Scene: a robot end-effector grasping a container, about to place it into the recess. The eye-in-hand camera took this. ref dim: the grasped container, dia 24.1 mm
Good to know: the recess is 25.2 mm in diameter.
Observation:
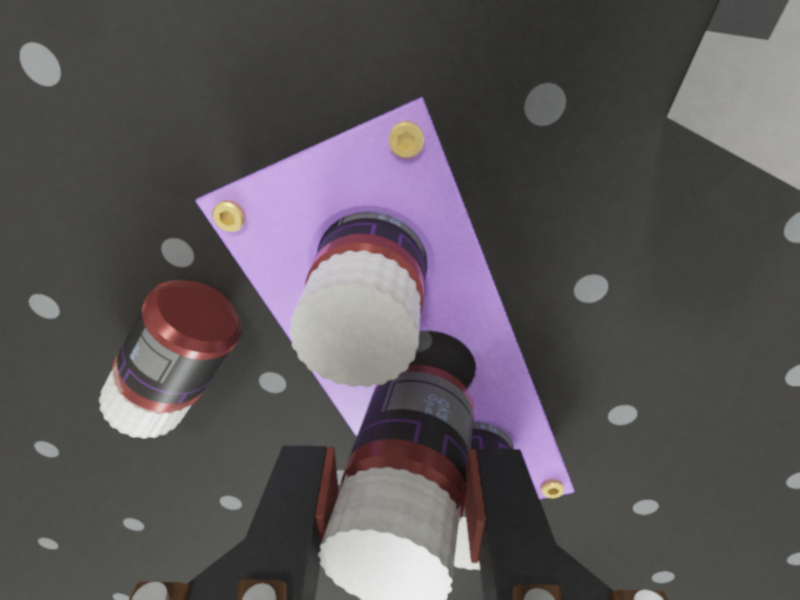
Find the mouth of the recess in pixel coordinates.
x=427, y=371
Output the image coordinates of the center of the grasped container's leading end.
x=424, y=398
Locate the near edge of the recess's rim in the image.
x=428, y=332
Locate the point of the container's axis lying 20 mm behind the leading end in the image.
x=408, y=466
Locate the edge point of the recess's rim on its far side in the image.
x=425, y=407
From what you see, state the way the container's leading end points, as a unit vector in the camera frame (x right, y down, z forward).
[0.20, -0.52, 0.83]
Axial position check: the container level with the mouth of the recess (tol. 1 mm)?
No
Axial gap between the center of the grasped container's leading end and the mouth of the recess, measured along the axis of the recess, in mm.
10.1 mm
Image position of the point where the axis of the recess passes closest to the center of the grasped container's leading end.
x=426, y=399
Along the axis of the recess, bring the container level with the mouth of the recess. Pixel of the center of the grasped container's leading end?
x=425, y=371
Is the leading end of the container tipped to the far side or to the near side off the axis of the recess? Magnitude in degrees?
0.5° to the far side
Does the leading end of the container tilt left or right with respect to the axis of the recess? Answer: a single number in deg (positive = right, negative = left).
8.0
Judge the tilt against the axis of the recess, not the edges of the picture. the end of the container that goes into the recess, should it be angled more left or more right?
left
